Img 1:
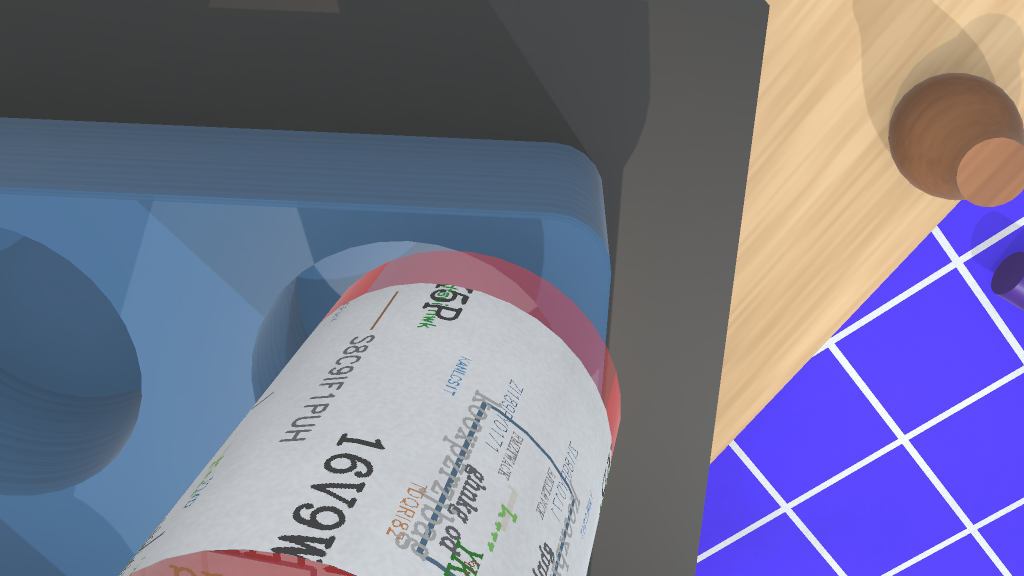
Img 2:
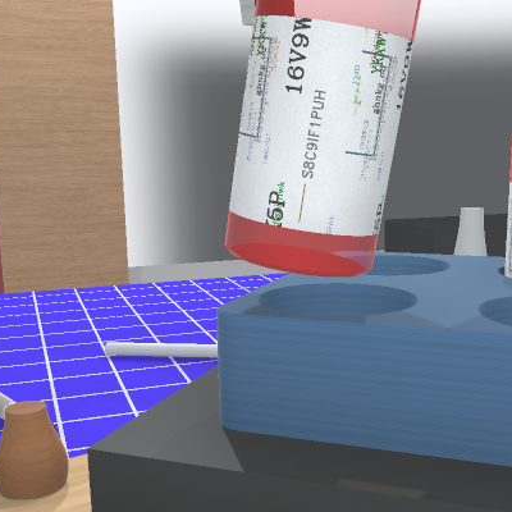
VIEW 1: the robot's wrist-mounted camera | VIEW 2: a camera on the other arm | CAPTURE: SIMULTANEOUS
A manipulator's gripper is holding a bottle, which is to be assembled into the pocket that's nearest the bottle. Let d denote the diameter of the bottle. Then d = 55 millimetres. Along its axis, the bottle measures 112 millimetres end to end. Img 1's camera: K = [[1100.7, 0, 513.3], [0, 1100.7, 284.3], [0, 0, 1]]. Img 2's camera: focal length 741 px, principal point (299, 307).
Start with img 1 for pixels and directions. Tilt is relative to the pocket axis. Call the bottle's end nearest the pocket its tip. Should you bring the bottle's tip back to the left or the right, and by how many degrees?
The left, 9°
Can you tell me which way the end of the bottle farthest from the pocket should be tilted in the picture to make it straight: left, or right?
Right
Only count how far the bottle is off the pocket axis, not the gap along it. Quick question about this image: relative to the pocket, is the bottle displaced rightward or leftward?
It's displaced rightward.
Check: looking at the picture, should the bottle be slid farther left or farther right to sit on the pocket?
Farther left
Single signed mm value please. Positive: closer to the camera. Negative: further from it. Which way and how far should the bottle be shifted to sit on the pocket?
-11
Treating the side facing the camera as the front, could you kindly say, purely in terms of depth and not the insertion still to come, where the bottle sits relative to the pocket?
In front of it
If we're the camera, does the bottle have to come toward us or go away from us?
away from us
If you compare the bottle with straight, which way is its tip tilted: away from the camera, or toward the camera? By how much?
Toward the camera, 2 degrees
